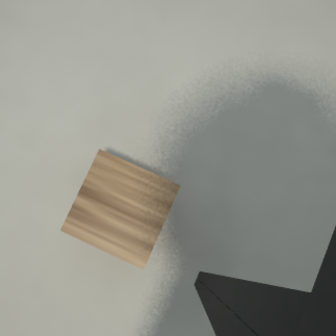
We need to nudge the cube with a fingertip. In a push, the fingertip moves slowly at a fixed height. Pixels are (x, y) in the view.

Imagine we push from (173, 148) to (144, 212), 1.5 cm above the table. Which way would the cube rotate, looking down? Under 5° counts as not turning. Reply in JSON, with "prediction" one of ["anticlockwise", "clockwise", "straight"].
{"prediction": "clockwise"}
